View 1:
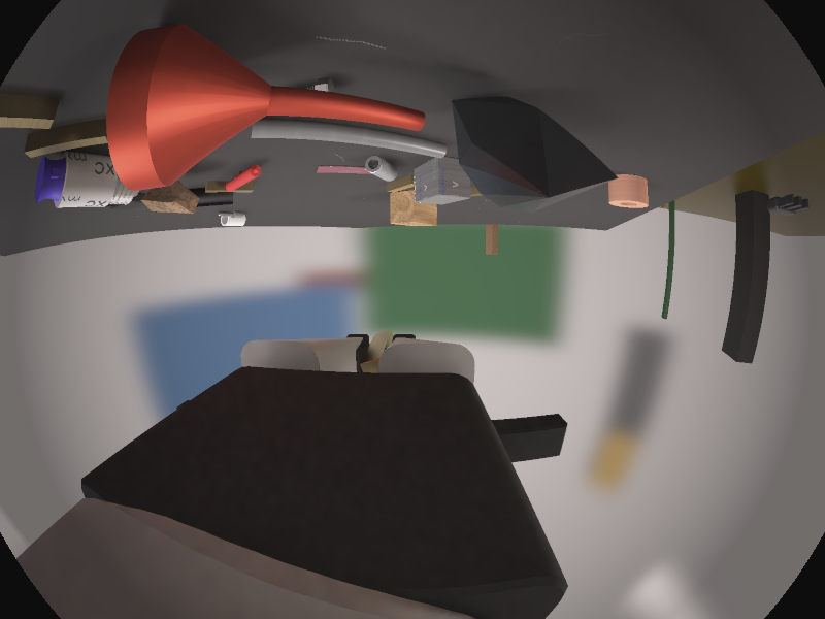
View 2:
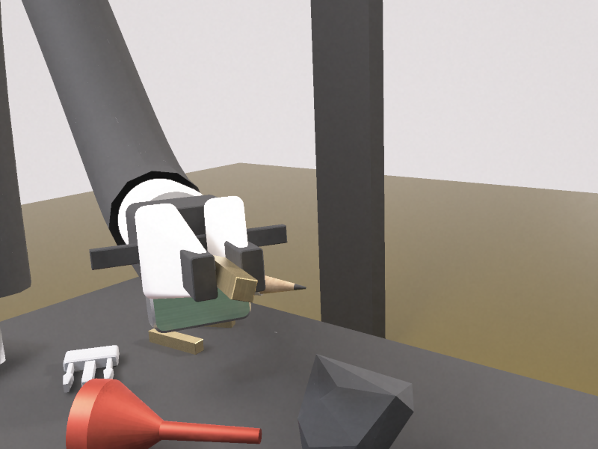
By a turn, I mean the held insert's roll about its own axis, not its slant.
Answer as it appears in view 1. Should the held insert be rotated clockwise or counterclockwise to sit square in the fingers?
Clockwise
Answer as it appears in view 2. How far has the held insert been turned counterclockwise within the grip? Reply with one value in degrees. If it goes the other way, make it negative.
-18
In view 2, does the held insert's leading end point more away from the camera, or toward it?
Toward
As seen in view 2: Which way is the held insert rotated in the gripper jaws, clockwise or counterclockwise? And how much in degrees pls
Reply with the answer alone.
Clockwise, 18 deg
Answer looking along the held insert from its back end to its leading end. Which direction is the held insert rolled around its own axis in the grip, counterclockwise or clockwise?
Counterclockwise
